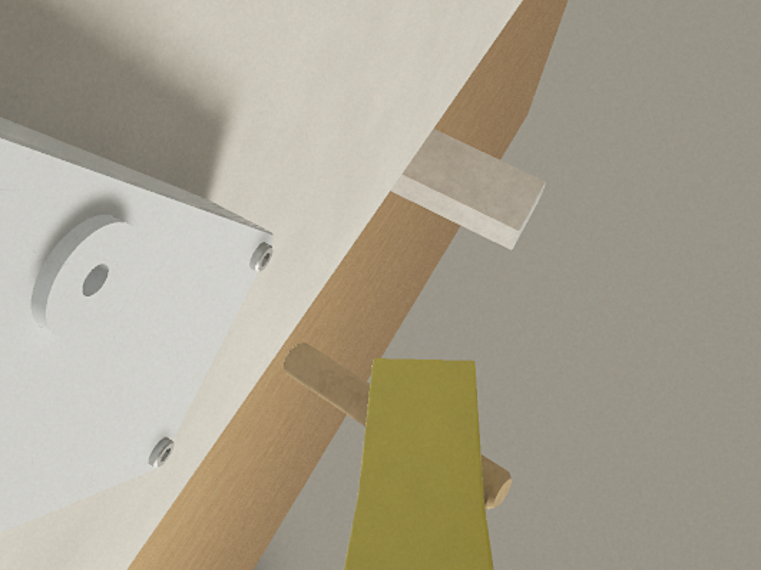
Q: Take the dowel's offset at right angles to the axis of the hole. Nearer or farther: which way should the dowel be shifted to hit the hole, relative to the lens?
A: Farther
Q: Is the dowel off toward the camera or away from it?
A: toward
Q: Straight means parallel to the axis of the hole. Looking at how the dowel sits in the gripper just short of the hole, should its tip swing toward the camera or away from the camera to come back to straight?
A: Its tip should swing 19° toward the camera.
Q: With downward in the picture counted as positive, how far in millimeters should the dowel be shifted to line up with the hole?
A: +3.4 mm
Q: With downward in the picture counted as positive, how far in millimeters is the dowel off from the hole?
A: -3.4 mm
